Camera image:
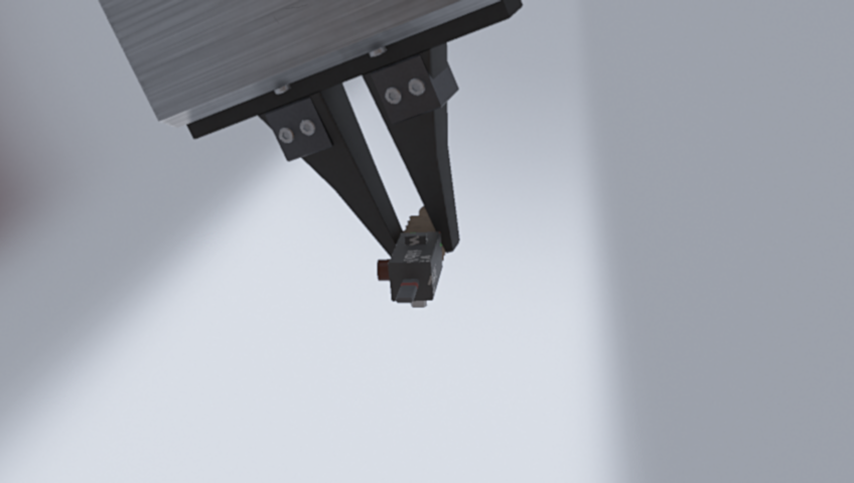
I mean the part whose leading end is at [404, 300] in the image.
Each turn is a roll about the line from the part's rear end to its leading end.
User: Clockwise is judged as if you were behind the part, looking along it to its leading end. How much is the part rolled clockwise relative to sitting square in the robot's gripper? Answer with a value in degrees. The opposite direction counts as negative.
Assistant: -19
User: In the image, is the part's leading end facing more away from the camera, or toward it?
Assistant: toward
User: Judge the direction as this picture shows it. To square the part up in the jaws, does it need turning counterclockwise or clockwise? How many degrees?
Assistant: counterclockwise, 19 degrees
